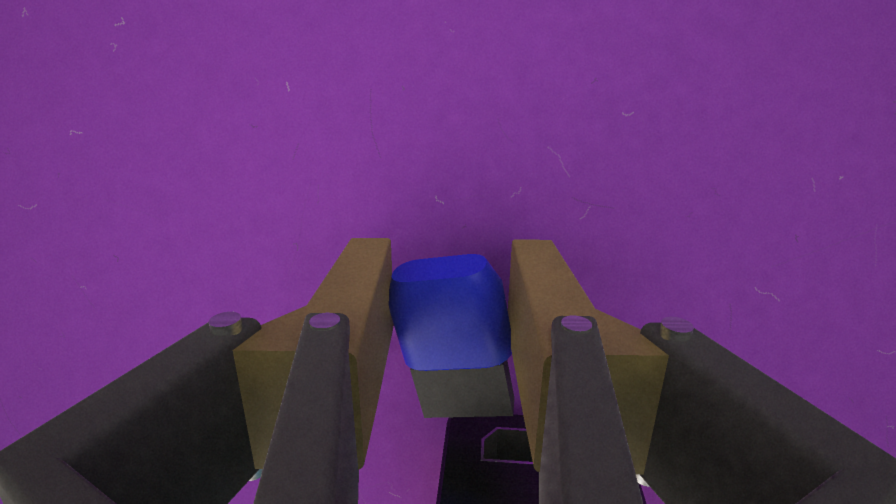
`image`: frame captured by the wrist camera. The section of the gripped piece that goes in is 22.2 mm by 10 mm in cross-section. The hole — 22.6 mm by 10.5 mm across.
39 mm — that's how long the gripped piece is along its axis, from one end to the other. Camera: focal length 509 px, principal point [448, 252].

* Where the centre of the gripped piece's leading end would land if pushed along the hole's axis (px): [470, 434]
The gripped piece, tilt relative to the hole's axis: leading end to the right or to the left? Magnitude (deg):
11° right
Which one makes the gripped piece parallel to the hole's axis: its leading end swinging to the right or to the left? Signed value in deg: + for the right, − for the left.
-11
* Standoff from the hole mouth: 10.2 mm
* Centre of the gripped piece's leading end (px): [470, 402]
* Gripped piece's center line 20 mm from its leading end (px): [455, 338]
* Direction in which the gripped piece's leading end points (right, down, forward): [0.20, 0.89, 0.42]
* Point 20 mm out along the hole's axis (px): [534, 381]
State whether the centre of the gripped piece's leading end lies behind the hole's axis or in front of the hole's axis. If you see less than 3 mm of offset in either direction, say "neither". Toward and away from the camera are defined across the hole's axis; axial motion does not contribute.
neither
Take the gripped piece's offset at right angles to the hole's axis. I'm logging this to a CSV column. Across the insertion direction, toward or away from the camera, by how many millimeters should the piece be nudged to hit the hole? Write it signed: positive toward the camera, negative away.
2.2
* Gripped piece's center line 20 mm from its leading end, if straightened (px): [471, 335]
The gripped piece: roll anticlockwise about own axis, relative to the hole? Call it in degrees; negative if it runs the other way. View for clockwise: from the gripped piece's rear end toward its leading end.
-5
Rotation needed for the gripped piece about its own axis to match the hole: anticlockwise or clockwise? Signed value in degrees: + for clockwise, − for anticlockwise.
-5
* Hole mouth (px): [529, 445]
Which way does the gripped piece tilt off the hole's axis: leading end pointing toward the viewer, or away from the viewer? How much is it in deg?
3° away
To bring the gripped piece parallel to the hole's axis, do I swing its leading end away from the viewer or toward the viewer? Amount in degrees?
3° toward
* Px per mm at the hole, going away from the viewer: 2.9
